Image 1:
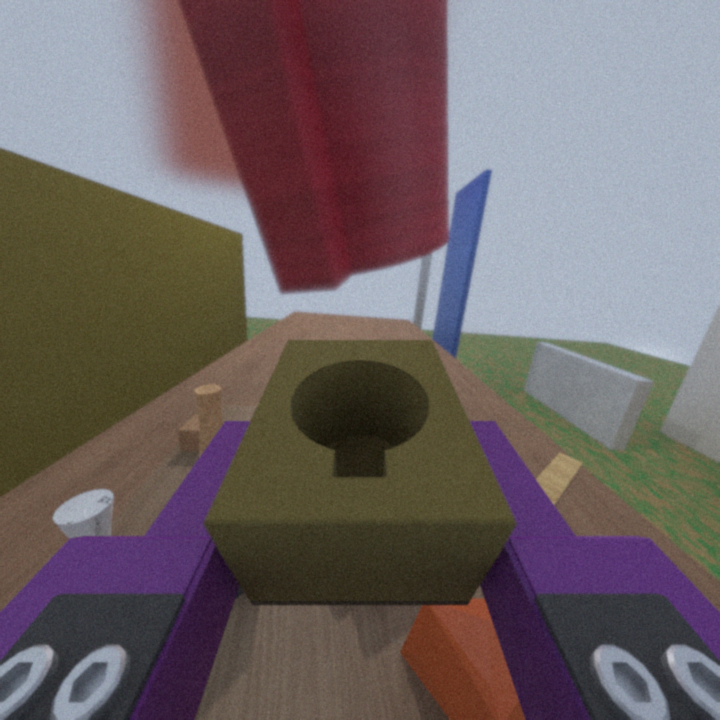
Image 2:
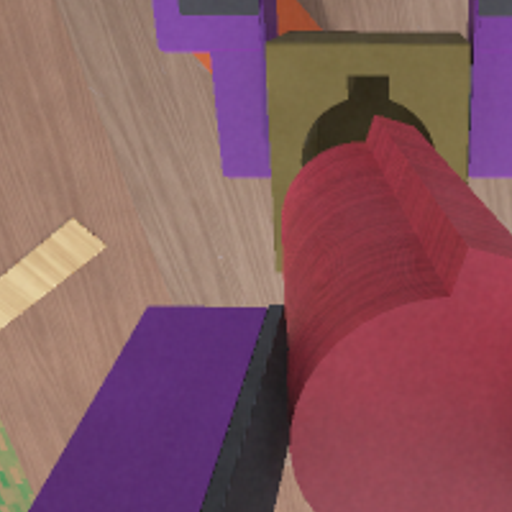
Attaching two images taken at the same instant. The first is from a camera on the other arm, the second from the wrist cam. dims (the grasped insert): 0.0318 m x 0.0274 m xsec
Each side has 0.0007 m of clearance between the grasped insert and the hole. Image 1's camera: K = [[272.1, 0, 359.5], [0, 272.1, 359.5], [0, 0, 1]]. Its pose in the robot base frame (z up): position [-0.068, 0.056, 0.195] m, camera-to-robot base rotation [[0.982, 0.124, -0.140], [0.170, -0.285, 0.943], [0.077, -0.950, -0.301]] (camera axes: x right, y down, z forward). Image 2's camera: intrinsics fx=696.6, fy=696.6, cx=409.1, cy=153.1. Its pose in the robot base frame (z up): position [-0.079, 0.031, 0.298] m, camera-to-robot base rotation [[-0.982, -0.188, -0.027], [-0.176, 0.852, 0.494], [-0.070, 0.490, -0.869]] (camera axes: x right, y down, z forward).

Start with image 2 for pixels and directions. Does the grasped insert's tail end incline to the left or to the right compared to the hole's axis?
Right
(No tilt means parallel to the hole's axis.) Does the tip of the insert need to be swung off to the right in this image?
Yes.
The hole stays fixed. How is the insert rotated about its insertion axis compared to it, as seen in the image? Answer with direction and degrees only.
clockwise 19 degrees
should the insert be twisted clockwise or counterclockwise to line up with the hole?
counterclockwise
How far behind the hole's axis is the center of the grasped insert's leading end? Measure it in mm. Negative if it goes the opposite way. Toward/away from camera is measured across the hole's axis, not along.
2
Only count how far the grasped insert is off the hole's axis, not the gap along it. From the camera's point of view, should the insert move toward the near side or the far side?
Toward the near side.
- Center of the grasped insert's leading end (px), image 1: (359, 251)
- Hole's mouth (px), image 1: (360, 396)
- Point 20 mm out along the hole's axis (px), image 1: (360, 307)
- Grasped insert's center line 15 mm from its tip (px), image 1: (339, 133)
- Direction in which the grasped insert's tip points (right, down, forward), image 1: [0.18, 0.83, 0.53]
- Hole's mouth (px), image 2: (368, 163)
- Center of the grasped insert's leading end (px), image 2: (361, 218)
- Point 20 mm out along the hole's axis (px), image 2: (363, 191)
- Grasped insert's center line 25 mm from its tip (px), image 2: (383, 278)
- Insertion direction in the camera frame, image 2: [-0.01, -0.25, 0.97]
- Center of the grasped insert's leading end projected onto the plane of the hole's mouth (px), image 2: (369, 173)
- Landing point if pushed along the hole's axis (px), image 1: (359, 390)
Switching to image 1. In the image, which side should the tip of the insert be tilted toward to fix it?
Left
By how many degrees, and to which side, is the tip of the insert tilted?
10° to the right
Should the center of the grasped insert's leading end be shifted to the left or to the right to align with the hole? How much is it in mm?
0 mm
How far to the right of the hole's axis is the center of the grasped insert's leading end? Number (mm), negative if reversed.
0
